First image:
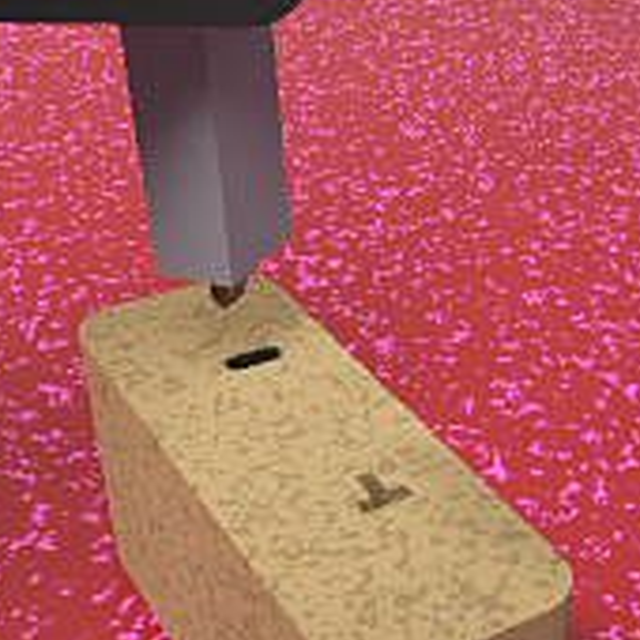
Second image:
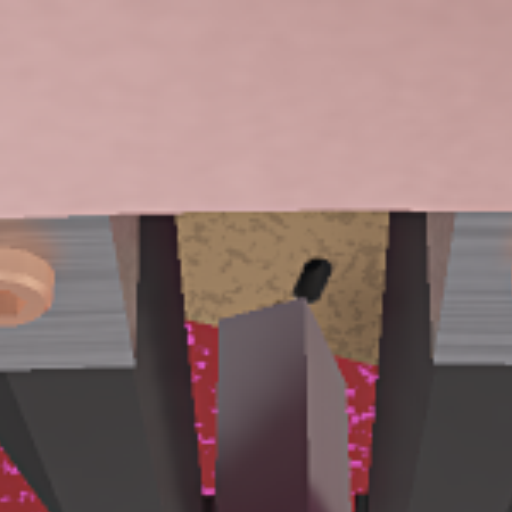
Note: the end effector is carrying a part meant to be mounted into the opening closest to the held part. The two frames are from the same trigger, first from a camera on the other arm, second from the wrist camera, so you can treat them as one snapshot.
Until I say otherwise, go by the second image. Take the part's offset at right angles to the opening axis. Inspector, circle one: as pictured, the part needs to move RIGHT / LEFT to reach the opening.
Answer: Right
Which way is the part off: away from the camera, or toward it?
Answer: toward
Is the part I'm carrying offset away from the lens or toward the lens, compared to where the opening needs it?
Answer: It's offset toward the lens.
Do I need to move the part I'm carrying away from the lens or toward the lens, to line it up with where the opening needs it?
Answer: I need to move it away from the lens.
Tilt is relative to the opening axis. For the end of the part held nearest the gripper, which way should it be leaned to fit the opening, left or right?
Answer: left
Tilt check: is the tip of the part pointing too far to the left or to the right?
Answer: left
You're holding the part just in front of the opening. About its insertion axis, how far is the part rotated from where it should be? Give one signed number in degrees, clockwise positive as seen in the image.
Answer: -37°
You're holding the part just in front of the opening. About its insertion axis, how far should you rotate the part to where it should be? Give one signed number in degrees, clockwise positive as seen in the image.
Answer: +37°
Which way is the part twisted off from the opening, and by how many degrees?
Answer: Counterclockwise, 37°
